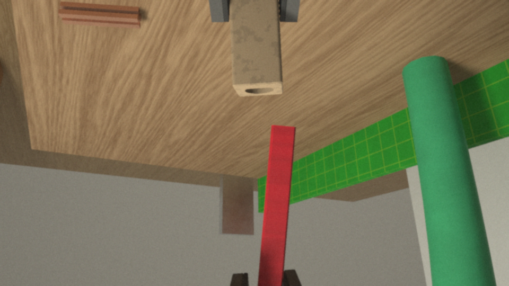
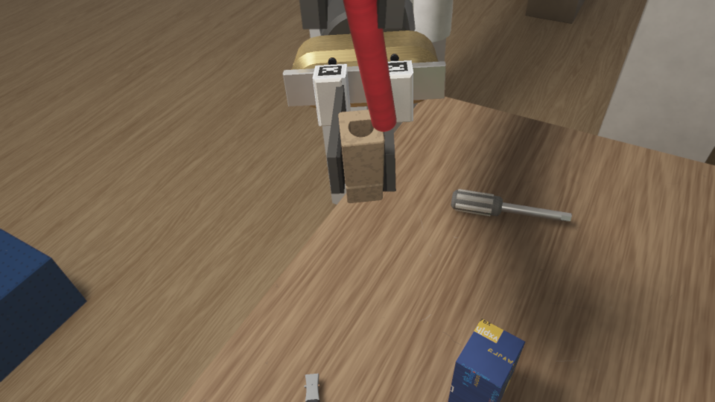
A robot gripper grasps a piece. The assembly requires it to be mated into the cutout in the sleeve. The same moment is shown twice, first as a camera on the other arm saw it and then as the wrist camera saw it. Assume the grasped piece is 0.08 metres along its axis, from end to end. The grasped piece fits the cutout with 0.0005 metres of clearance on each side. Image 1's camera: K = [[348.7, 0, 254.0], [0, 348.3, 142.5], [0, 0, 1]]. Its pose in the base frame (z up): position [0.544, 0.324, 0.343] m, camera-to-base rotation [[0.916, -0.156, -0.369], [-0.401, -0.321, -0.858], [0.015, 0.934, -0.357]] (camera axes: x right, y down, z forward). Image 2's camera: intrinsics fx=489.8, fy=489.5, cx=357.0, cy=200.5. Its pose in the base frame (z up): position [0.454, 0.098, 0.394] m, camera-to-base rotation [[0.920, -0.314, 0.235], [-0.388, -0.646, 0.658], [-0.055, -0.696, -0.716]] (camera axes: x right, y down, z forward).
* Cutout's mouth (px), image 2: [361, 126]
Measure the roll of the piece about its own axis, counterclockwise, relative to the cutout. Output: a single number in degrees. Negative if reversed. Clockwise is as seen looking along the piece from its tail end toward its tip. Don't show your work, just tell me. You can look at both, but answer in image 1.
-5
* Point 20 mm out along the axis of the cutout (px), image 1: [261, 151]
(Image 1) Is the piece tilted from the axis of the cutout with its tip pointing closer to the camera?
Yes
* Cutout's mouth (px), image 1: [259, 90]
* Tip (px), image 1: [283, 126]
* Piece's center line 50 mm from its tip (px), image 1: [271, 274]
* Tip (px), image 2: [384, 121]
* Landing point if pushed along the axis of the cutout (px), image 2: [383, 140]
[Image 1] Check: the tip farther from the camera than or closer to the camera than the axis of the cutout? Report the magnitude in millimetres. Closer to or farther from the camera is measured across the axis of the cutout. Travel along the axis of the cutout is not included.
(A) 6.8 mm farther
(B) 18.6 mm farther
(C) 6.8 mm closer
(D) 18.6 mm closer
A
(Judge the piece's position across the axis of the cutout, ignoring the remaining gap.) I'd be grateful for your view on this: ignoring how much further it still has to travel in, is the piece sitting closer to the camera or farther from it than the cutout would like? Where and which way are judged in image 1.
farther
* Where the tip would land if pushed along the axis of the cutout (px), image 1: [282, 93]
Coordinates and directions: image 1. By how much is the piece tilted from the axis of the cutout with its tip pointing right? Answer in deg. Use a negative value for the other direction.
+8
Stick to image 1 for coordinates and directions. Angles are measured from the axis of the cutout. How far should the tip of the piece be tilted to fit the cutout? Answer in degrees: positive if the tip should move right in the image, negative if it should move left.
-8°
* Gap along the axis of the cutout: 11.3 mm
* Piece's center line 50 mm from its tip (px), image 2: [361, 5]
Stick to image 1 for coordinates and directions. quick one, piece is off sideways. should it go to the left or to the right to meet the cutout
to the left
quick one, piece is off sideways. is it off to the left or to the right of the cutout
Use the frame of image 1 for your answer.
to the right
